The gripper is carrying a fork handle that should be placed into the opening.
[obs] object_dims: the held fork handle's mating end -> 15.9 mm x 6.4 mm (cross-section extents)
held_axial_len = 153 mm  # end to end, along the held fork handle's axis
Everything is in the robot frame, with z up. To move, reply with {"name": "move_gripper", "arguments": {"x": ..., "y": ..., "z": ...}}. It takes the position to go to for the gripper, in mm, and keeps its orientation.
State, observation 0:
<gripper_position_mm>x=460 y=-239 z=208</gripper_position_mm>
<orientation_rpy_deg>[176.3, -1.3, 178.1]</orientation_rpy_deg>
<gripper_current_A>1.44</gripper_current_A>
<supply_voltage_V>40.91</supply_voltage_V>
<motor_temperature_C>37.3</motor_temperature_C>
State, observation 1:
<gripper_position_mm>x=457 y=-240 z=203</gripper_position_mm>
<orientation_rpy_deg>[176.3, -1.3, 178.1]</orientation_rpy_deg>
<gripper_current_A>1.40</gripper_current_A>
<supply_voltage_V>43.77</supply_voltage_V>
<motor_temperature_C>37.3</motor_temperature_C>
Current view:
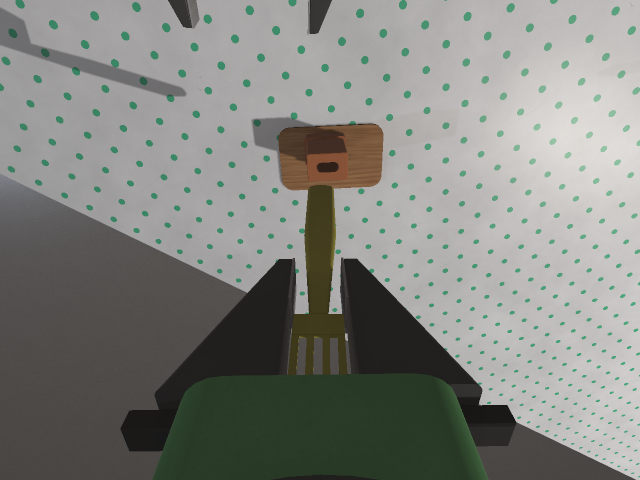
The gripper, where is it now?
x=457 y=-240 z=203
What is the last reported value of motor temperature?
37.3 C
